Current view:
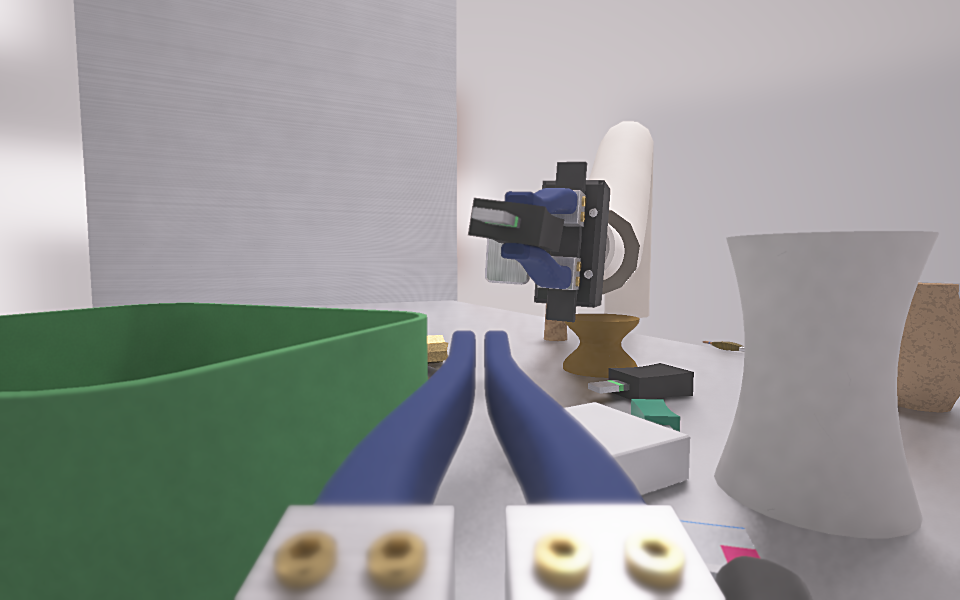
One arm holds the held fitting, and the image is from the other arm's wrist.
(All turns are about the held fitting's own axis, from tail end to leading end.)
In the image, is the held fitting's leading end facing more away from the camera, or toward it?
toward

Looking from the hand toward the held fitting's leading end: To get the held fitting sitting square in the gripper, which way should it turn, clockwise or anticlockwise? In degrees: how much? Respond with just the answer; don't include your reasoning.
6° clockwise

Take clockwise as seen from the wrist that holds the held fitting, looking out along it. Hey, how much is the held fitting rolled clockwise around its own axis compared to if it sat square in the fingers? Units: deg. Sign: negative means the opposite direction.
-6

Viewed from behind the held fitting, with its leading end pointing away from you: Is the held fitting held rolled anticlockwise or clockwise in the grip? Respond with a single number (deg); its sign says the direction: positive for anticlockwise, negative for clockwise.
6

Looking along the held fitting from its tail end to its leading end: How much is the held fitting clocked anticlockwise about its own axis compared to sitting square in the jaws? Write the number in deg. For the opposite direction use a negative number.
6
